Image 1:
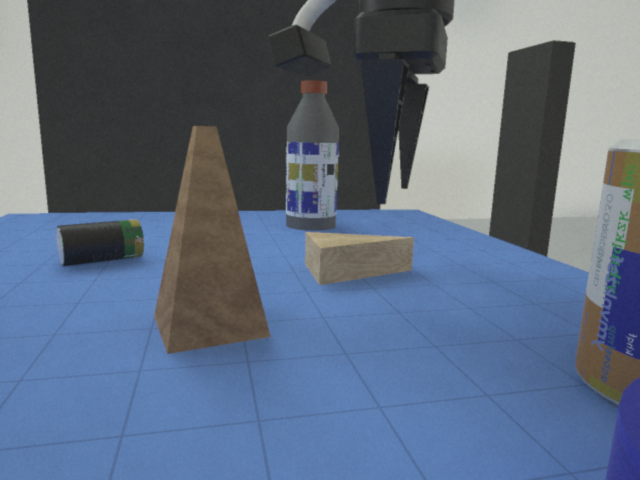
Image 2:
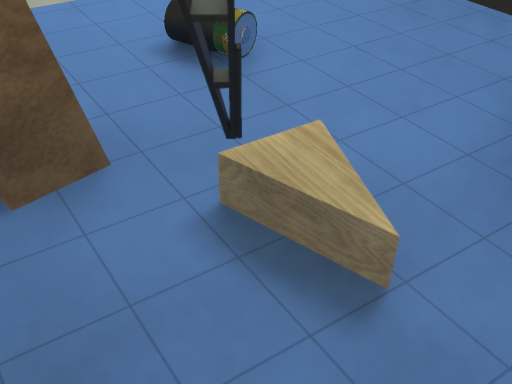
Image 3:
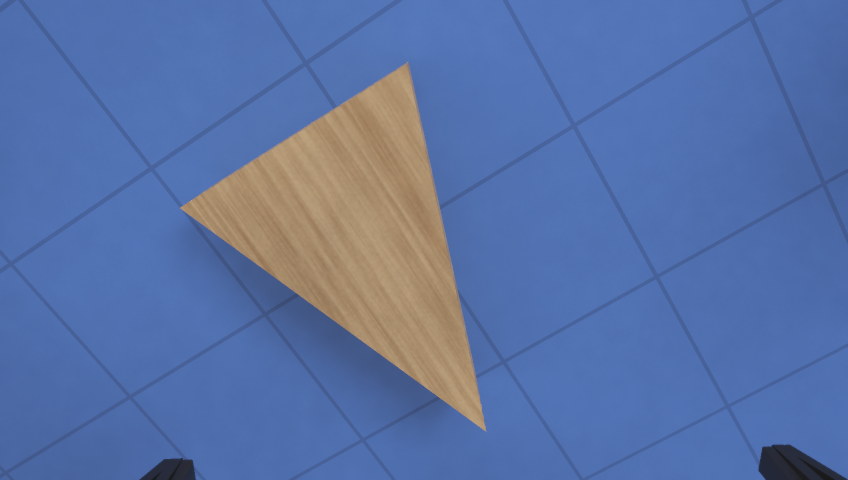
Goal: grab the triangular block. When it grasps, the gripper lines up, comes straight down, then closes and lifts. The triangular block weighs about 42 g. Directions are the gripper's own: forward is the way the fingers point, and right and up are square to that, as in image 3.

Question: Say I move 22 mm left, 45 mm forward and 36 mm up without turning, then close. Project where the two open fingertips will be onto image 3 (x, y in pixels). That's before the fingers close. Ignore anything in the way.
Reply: (148, 222) and (588, 213)

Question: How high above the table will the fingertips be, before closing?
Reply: 18 mm

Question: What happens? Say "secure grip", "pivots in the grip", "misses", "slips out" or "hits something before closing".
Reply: secure grip

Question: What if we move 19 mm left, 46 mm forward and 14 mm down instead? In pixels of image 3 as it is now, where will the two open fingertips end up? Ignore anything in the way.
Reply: (192, 401) and (586, 392)

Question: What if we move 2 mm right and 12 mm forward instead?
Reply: (226, 430) and (736, 418)

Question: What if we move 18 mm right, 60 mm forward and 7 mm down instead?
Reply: (337, 350) and (706, 342)
